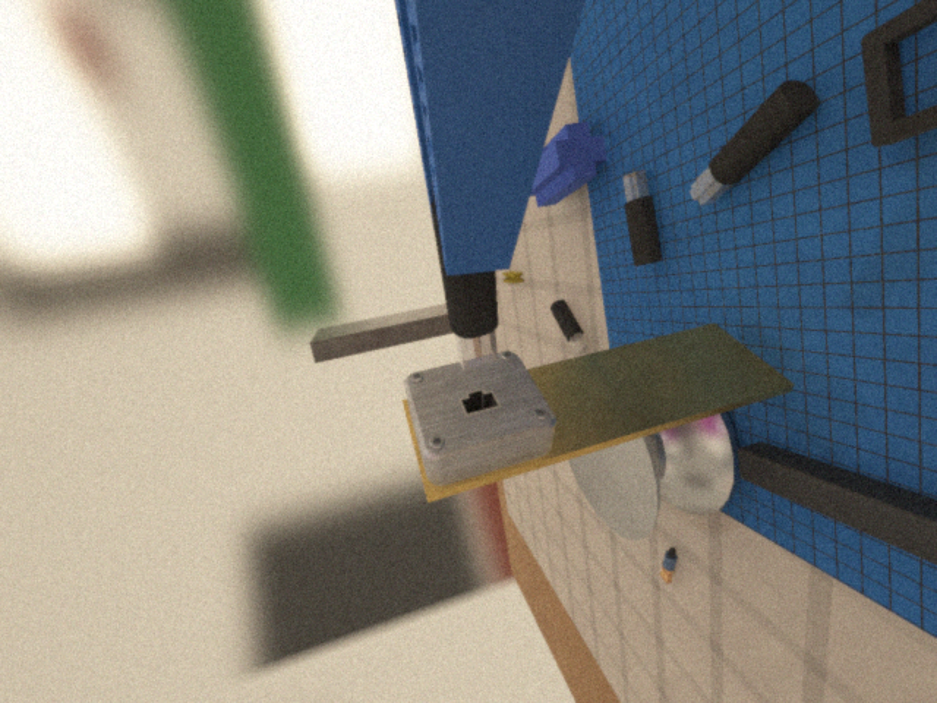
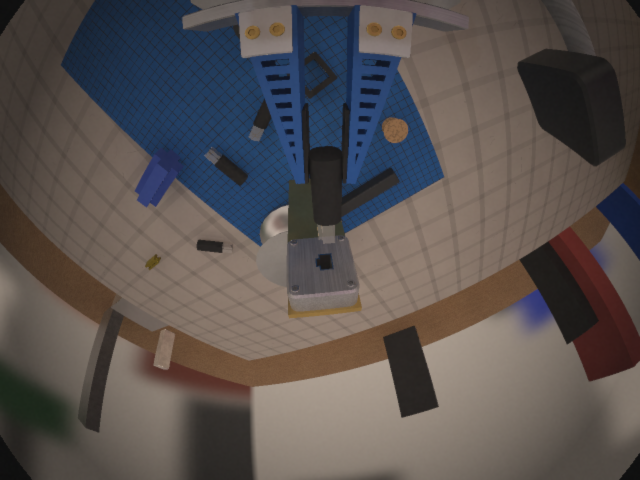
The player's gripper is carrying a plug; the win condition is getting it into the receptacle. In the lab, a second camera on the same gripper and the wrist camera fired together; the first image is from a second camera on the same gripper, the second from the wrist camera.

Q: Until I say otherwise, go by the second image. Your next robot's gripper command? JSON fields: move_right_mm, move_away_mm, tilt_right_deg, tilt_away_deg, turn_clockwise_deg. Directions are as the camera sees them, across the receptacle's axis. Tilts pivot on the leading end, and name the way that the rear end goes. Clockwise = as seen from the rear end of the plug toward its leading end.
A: {"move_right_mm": -1.7, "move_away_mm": 0.8, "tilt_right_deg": 0, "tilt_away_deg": 4, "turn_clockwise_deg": 0}
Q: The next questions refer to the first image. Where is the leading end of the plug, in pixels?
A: x=477, y=359
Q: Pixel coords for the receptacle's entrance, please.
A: x=479, y=402
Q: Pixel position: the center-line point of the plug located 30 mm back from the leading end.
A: x=469, y=281
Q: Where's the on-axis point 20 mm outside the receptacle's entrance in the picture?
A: x=479, y=363
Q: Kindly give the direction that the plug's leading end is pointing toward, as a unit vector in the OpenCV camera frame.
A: [0.10, 0.74, 0.66]
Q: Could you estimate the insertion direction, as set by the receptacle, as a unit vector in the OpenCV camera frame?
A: [0.03, 0.75, 0.66]
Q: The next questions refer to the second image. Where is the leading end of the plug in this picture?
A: x=327, y=236
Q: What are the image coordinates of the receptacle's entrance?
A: x=325, y=261
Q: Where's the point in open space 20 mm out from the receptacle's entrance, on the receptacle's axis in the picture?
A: x=325, y=239
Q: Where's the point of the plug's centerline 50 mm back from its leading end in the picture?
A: x=325, y=158
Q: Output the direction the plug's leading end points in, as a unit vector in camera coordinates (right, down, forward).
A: [0.03, 0.67, 0.74]
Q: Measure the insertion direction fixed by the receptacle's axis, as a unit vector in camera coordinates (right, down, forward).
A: [0.02, 0.72, 0.69]
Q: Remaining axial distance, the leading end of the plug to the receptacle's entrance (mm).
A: 23.8 mm
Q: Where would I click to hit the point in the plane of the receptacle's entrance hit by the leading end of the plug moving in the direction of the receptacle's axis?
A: x=328, y=262
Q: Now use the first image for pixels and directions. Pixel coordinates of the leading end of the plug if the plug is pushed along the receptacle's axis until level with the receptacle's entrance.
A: x=478, y=406
